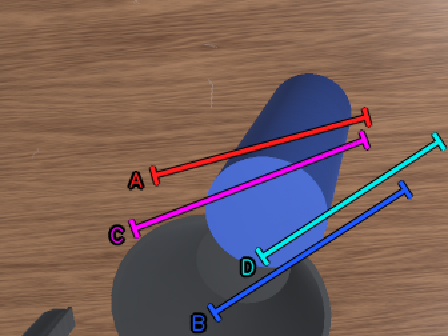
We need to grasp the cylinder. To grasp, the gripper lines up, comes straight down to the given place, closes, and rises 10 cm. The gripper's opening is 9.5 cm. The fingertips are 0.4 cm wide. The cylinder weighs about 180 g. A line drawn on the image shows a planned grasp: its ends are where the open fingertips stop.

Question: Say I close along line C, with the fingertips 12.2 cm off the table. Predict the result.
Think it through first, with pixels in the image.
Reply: Open fingertips: [134, 228] and [364, 139]
Way in: clear.
Between the pads: nothing. They close 0.3 cm short of it.
Answer: The fingers miss it, and close on air.
